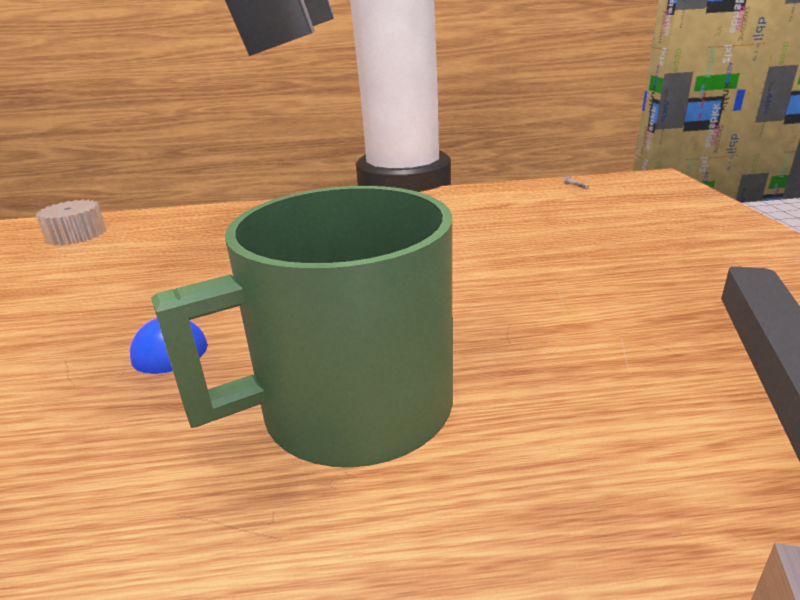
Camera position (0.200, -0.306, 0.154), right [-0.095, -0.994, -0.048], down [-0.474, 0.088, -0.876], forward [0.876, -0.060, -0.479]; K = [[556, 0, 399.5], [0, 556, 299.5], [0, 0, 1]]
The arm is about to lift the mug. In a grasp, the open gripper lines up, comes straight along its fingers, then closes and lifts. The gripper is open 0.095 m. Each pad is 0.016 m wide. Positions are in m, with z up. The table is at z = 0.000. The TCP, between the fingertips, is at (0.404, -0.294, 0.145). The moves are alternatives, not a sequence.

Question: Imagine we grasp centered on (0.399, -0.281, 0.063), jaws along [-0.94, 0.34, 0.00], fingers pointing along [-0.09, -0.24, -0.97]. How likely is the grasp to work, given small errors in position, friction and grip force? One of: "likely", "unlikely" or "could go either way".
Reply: likely

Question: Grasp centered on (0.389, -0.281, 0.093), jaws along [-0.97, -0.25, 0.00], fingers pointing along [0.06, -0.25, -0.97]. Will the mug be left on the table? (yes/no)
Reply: yes

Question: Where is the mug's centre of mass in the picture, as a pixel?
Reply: (338, 335)
